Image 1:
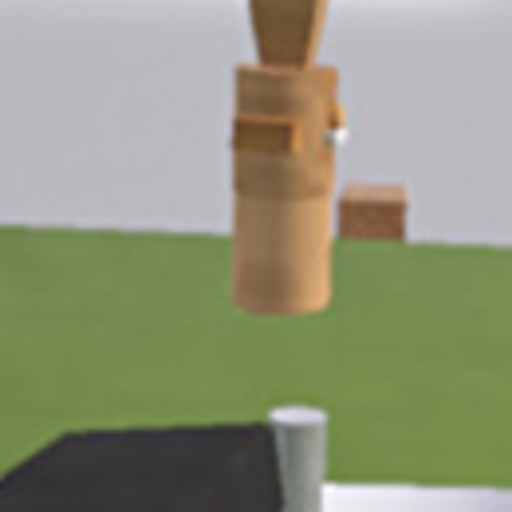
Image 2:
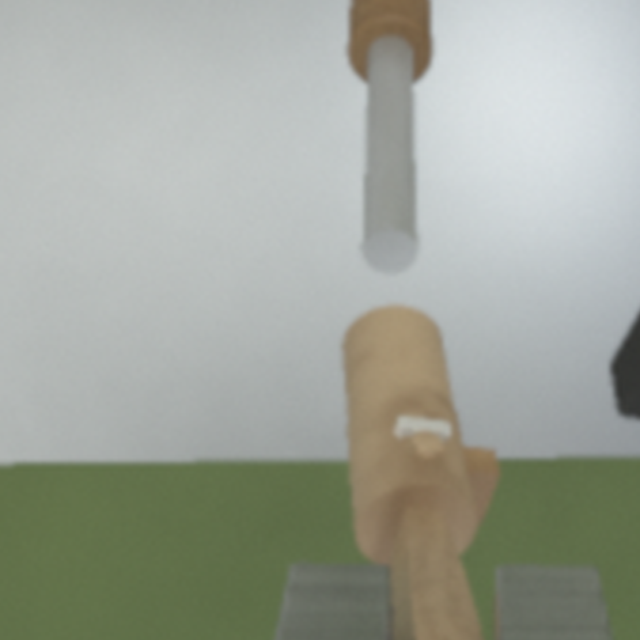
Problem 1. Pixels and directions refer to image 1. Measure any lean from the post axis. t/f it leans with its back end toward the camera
true

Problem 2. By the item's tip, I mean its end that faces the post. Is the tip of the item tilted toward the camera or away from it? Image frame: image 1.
away

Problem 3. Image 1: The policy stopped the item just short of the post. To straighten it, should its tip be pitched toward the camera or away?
Its tip should be pitched toward the camera.

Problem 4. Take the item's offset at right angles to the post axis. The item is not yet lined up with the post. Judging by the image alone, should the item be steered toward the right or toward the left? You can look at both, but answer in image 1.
Toward the right

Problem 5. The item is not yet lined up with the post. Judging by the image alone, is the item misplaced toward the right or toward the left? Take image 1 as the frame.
Toward the left
